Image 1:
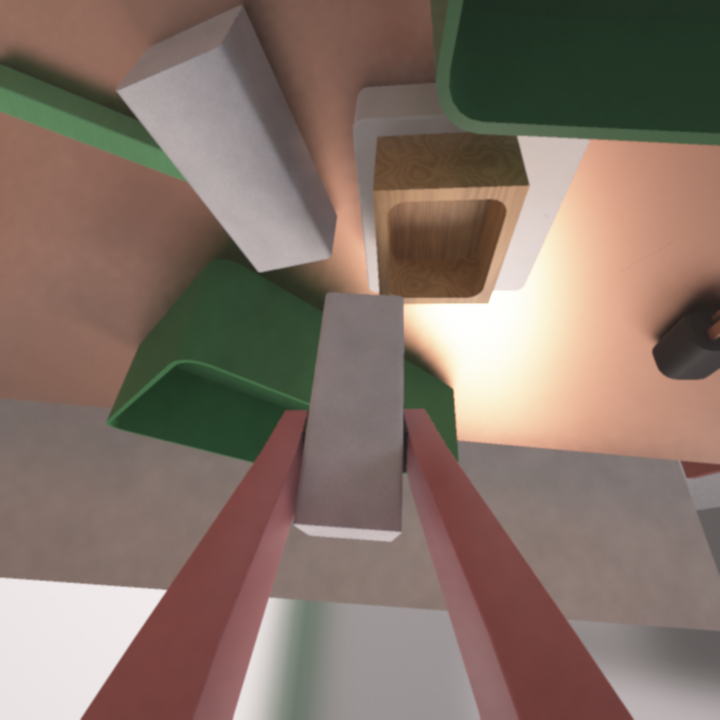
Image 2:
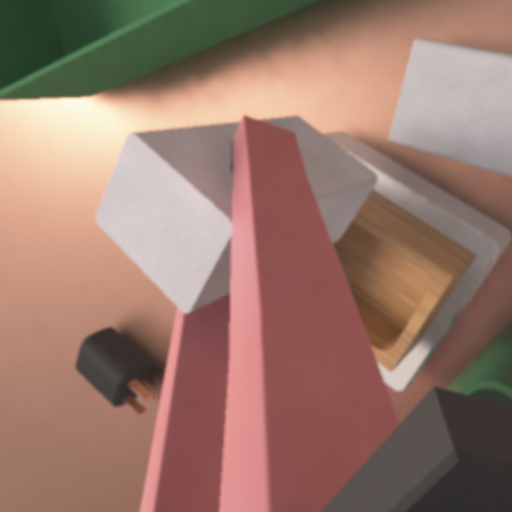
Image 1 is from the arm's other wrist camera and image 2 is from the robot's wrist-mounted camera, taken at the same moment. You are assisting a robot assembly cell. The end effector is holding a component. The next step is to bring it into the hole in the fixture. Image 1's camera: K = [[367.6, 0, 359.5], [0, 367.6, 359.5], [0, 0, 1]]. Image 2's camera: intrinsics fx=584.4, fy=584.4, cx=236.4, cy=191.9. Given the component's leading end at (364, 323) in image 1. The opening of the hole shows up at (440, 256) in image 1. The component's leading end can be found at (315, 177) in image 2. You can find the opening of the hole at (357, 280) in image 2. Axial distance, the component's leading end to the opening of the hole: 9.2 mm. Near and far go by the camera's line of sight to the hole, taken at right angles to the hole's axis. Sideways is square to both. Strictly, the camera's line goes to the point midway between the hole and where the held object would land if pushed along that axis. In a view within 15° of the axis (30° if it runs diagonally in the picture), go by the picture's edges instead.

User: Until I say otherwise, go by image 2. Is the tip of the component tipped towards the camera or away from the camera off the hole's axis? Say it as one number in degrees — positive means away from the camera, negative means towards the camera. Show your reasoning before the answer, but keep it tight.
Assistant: If it were straight, the component would be seen about 30° from end-on
It's seen about 30° from end-on
Its back end leans 30 - 30 = 0°
So: 0

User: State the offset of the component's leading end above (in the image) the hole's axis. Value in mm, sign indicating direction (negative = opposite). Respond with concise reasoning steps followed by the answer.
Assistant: Tip at (315, 177), hole at (357, 280)
Gap along the axis ≈ 9.2 mm
Pushed straight in, it lands at (327, 174)
Its miss has a component of 108.6 px up in the image
Scale that way ≈ 2.77 px/mm
Offset = 108.6 / 2.77 = 39.2 mm
So: +39.2

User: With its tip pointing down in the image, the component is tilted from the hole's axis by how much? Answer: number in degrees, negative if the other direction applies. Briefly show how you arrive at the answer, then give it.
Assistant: Tip at (315, 177)
50 mm back along its center line: (230, 202)
If it were straight, that would be at (230, 202)
The difference has a component of 0.0 px down in the image
At about 3.5 px/mm, that's 0.0 / 3.5 = 0.0 mm
Its back end leans asin(0.0 / 50) = 0° that way
So: 0

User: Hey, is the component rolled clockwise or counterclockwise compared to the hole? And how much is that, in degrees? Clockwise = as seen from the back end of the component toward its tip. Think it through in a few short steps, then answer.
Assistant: Across its tip, its midline runs from (276, 146) to (358, 211)
Matched to the hole, that would run from (274, 150) to (360, 207)
So it's rolled about 5° clockwise
So: 5° clockwise
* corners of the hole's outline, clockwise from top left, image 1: (386, 202), (511, 198), (480, 298), (389, 298)
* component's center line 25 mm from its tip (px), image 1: (360, 377)
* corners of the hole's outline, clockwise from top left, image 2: (328, 205), (436, 278), (386, 357), (289, 282)
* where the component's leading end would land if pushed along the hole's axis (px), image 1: (365, 306)
